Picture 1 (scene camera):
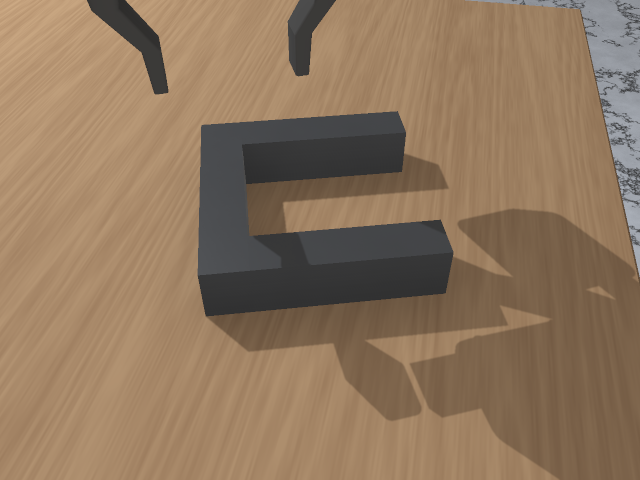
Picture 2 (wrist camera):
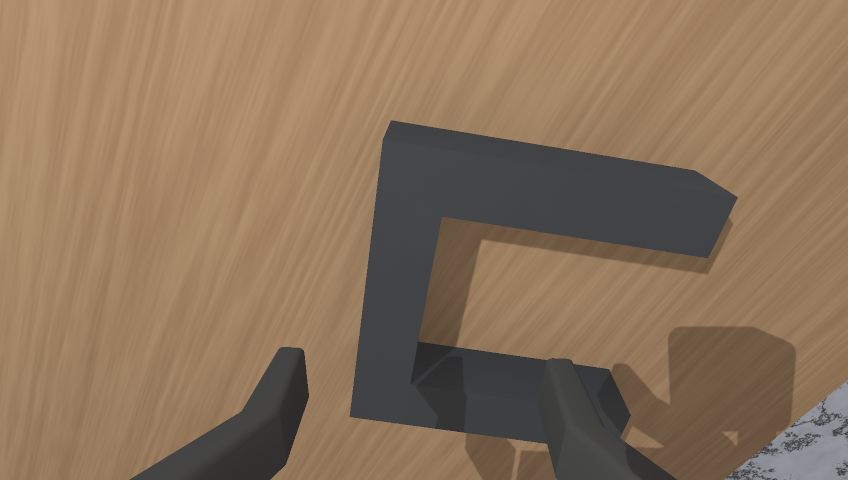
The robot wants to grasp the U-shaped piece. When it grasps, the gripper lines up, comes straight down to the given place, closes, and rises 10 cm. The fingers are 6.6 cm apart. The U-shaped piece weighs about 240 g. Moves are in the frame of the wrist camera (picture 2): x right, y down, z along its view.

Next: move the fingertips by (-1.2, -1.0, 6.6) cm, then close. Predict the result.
It's held firmly, and lifts cleanly.
